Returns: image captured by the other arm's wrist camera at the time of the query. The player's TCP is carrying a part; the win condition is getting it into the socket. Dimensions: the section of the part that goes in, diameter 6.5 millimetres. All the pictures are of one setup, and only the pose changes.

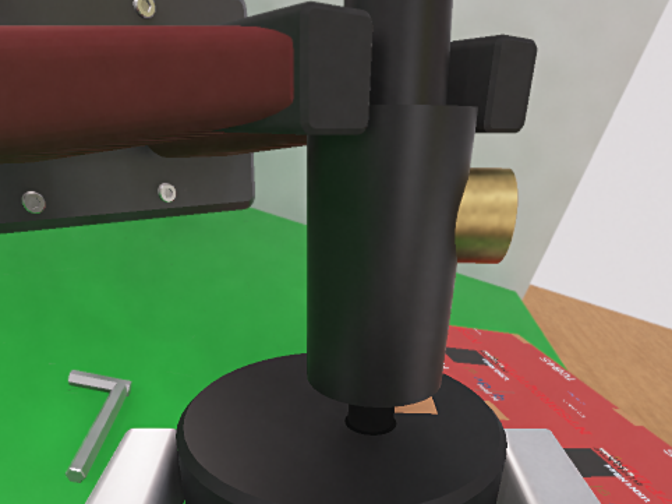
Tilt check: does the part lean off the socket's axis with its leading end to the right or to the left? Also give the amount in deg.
0°
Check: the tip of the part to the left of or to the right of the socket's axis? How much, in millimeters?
0.0 mm
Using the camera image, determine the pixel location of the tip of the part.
[370, 420]
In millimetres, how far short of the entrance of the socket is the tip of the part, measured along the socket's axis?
0.2 mm

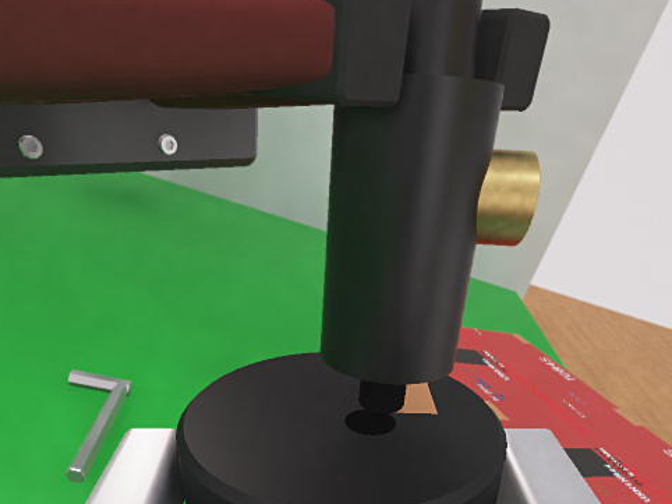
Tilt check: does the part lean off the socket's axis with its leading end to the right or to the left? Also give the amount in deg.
left, 2°
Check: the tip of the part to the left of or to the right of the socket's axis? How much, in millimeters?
right, 1.3 mm
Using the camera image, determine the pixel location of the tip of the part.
[380, 403]
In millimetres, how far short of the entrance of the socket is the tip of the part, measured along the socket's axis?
2.4 mm

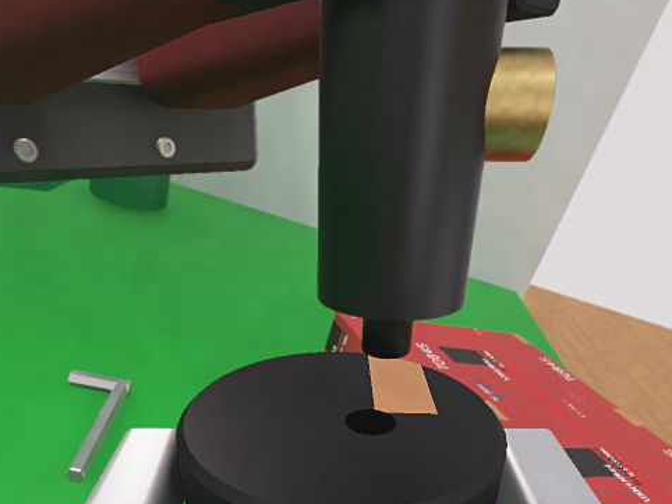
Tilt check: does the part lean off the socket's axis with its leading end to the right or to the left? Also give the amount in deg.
0°
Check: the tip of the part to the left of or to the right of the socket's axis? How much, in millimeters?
right, 1.4 mm
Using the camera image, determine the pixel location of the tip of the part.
[385, 349]
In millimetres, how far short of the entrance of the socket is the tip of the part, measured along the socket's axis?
11.4 mm

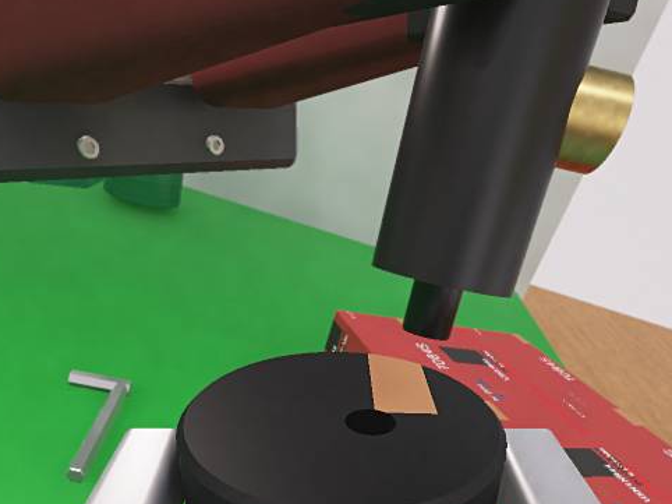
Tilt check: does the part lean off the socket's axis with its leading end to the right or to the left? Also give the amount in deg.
left, 10°
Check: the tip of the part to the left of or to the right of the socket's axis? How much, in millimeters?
right, 6.4 mm
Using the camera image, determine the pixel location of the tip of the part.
[425, 333]
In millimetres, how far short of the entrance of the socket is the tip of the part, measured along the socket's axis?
13.0 mm

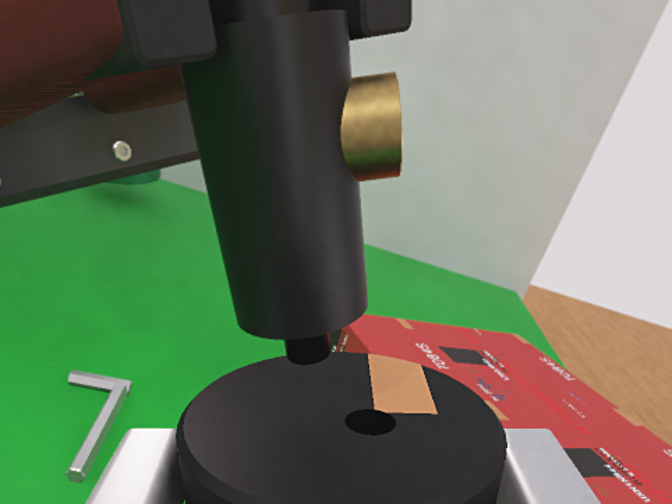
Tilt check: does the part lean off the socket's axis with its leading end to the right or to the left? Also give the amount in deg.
right, 7°
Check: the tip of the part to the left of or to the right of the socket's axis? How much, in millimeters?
left, 9.2 mm
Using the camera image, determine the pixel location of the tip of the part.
[308, 354]
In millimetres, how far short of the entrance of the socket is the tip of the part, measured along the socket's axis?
8.1 mm

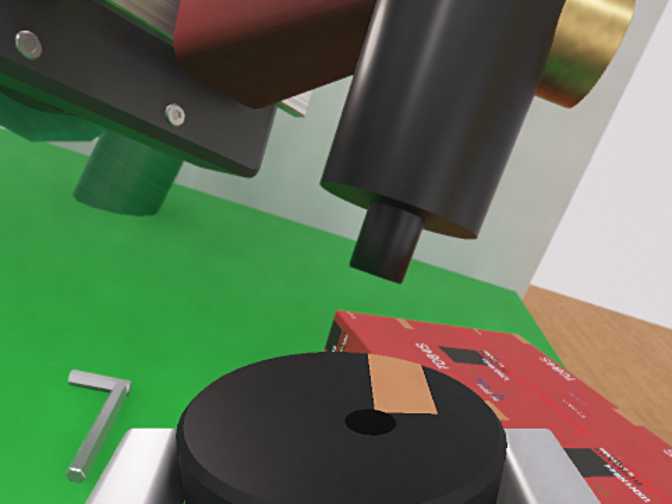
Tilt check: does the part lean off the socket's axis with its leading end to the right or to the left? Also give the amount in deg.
left, 17°
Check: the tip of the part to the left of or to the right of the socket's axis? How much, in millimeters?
left, 0.6 mm
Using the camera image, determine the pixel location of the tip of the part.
[374, 275]
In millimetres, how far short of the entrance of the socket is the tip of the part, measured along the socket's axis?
22.5 mm

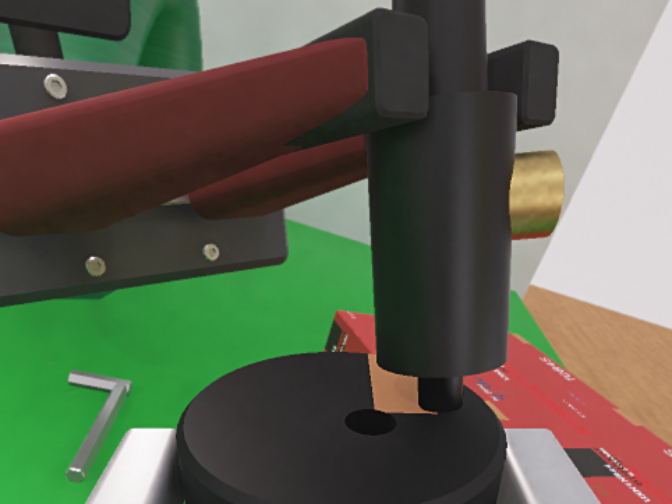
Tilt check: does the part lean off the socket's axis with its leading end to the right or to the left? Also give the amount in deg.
right, 7°
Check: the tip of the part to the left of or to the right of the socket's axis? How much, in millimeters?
right, 9.8 mm
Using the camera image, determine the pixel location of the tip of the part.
[440, 405]
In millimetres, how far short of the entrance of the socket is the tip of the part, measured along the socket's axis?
0.8 mm

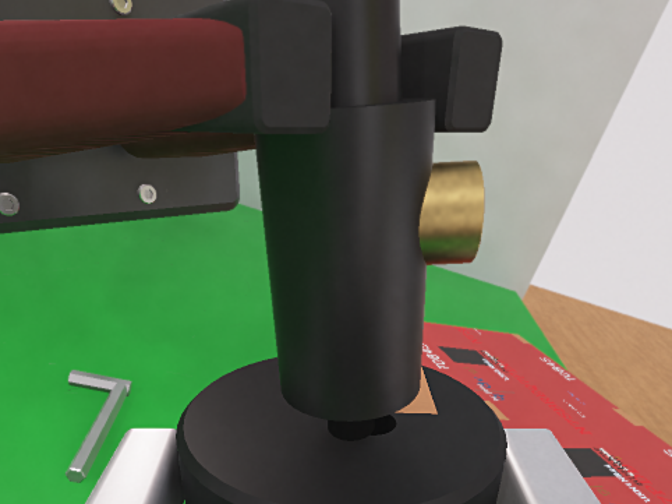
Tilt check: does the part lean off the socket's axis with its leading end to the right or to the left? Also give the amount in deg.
right, 3°
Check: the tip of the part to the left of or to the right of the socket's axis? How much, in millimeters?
left, 2.7 mm
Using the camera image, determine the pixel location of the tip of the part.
[351, 427]
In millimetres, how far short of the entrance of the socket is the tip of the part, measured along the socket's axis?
0.4 mm
